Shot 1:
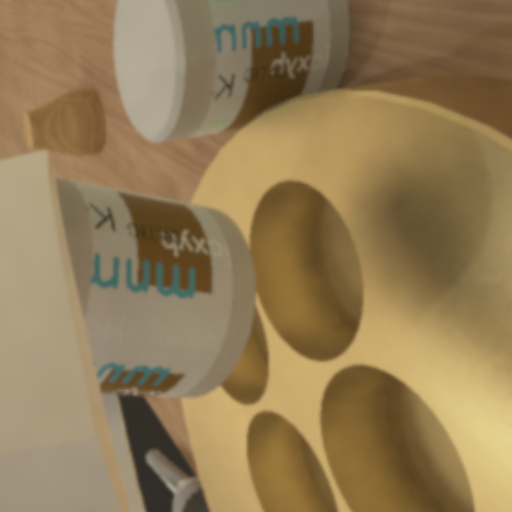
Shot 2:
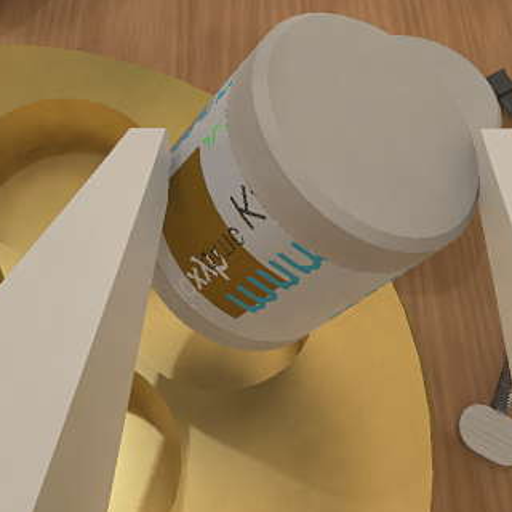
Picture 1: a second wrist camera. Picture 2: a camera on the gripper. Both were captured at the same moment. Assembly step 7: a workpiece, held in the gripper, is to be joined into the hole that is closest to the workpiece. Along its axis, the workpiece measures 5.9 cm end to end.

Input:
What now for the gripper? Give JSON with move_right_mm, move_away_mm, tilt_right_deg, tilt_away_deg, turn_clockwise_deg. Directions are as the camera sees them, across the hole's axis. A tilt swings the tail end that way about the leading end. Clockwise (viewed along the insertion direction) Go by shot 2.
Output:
{"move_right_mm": -1.2, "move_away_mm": 4.1, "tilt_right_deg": -20, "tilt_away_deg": -4, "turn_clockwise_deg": 0}
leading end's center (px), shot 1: [196, 302]
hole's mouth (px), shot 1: [298, 271]
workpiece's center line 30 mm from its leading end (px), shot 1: [103, 290]
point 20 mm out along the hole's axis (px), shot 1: [240, 284]
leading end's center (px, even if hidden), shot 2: [236, 244]
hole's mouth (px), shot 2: [219, 292]
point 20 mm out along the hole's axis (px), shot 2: [227, 259]
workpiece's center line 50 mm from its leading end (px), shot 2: [354, 141]
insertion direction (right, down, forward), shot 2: [-0.21, 0.57, 0.79]
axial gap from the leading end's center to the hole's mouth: 36.4 mm
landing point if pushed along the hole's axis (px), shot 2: [220, 306]
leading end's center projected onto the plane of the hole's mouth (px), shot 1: [307, 277]
